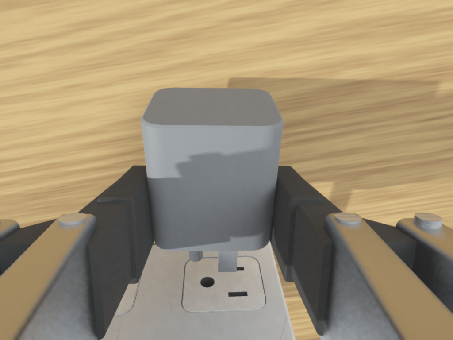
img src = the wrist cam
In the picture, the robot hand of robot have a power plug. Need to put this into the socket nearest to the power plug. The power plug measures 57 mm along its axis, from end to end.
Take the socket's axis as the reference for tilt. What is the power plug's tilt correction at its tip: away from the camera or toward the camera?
The tip needs 3.9° toward the camera.
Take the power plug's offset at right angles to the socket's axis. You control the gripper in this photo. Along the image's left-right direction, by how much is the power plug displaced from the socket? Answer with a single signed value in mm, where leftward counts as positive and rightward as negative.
+3.8 mm
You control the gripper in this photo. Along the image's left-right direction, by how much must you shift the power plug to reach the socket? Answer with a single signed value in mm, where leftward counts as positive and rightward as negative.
-3.8 mm
